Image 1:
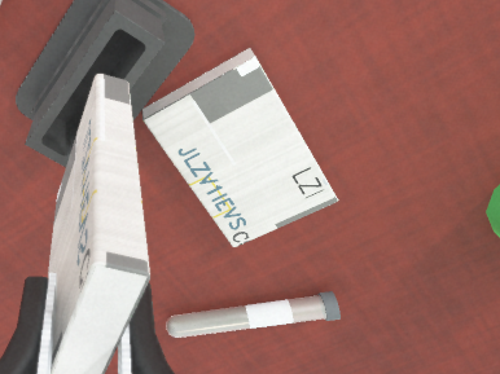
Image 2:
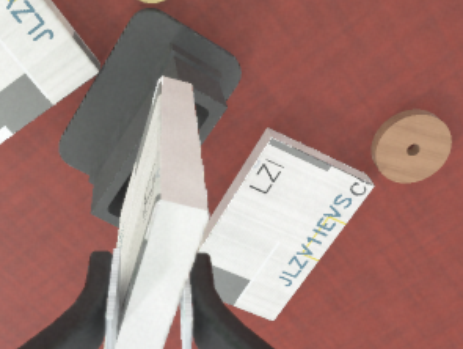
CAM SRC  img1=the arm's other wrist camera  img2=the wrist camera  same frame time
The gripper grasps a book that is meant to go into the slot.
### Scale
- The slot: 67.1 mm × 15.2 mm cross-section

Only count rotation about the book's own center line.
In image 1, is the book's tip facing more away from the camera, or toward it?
Away
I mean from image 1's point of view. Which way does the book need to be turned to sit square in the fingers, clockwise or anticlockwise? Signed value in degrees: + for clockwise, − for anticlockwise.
-14
